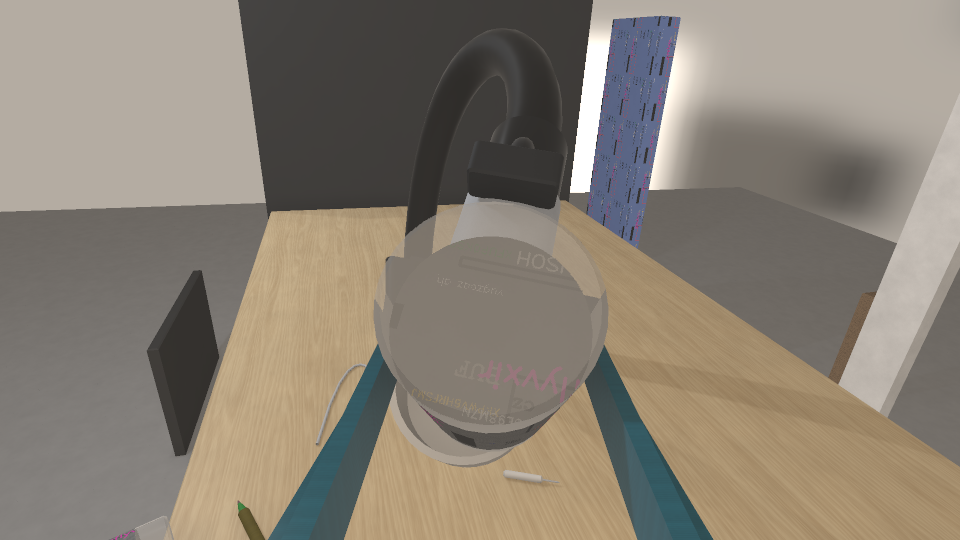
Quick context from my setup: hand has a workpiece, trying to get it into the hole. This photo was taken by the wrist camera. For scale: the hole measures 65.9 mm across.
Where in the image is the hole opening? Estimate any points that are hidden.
[464, 383]
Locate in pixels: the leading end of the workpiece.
[490, 384]
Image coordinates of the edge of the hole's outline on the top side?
[465, 317]
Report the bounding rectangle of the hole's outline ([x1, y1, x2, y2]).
[396, 317, 533, 456]
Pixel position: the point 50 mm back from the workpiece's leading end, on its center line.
[490, 359]
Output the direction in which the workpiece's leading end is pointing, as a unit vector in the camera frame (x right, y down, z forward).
[0.02, 0.39, 0.92]
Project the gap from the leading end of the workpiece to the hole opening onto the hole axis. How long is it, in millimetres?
Hard to tell from nearly end-on: about 0 to 16 mm. A side view would help.
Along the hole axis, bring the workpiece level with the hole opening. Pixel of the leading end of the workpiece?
[490, 386]
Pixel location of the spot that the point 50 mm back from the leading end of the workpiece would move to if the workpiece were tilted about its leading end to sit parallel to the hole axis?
[490, 359]
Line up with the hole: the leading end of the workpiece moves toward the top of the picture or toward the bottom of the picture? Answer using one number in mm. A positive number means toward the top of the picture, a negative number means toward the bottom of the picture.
1.6
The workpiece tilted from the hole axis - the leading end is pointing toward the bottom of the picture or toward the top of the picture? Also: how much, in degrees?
0.0 degrees
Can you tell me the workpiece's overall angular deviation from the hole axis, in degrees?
0.0 degrees
